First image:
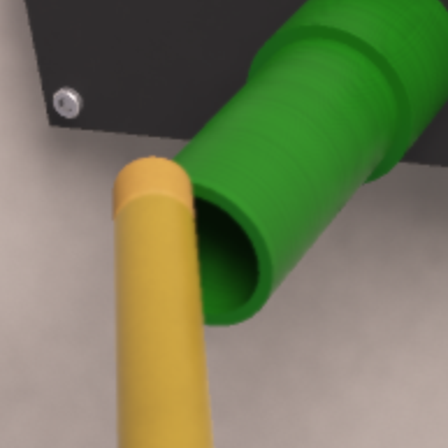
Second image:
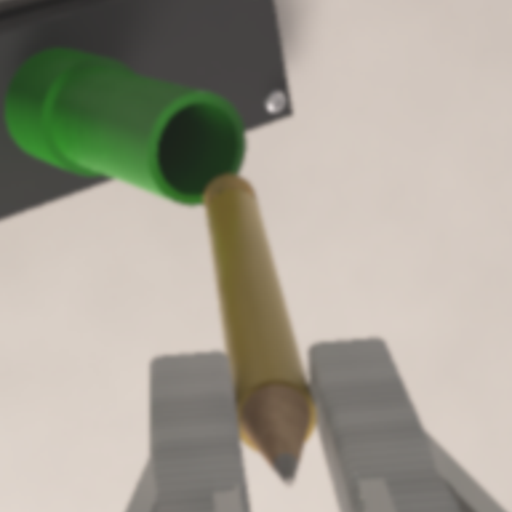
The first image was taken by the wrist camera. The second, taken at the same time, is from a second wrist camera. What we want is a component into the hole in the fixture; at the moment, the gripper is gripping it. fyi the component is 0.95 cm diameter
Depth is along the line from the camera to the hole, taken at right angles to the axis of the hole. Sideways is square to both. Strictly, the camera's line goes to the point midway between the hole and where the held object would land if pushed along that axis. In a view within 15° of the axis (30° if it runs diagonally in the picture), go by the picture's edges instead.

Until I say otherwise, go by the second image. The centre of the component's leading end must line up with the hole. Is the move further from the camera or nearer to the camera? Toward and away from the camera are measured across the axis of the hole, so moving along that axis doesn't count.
nearer

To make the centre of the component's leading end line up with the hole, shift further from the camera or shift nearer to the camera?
nearer

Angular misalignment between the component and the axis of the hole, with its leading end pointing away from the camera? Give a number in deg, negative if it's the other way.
26

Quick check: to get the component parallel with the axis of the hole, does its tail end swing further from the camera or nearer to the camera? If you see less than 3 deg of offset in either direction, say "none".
further
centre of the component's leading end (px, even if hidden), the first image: (151, 187)
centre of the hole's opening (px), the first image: (196, 255)
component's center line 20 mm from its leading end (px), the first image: (156, 276)
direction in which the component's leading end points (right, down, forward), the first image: [0.00, -0.56, 0.83]
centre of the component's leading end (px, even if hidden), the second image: (229, 198)
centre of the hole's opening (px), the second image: (198, 149)
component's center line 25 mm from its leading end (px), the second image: (239, 245)
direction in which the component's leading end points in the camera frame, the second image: [-0.03, -0.18, 0.98]
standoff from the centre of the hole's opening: 0.20 cm
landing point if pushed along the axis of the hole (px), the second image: (223, 195)
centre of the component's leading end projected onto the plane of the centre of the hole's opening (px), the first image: (159, 180)
